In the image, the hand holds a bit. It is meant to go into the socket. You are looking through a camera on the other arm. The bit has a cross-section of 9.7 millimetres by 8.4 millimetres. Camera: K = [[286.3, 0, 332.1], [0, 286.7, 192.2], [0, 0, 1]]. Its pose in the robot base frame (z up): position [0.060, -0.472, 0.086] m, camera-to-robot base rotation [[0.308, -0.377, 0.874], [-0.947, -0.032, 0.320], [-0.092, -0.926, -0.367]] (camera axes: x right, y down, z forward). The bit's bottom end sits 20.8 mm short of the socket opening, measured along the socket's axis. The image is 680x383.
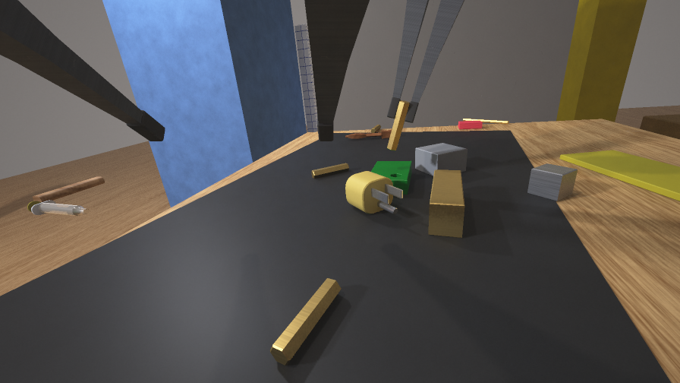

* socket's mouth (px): (396, 175)
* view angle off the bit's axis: 73.9°
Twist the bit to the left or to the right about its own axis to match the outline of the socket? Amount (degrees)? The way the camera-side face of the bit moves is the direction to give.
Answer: Hard to tell from this view: probably between 29.0° left and 13.0° right. A closer look or another angle would help.
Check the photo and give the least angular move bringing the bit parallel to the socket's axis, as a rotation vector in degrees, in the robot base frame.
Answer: [-16, 1, 0]
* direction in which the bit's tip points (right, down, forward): [-0.17, 0.87, 0.45]
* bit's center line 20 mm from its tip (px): (397, 127)
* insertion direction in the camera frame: [0.09, 0.93, 0.37]
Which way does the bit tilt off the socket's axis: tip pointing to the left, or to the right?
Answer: left
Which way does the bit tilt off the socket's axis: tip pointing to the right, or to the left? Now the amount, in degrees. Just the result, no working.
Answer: 15.9° left
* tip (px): (391, 149)
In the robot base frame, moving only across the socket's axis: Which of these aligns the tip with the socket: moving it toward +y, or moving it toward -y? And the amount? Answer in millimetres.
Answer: 5.0 mm -y
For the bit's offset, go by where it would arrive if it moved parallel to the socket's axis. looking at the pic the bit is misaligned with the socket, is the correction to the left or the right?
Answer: to the right
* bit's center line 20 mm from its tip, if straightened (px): (391, 126)
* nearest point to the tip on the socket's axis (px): (395, 152)
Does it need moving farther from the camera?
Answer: No.
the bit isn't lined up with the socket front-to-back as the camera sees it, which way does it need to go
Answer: forward, toward the camera
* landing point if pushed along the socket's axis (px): (392, 171)
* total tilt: 16.1°
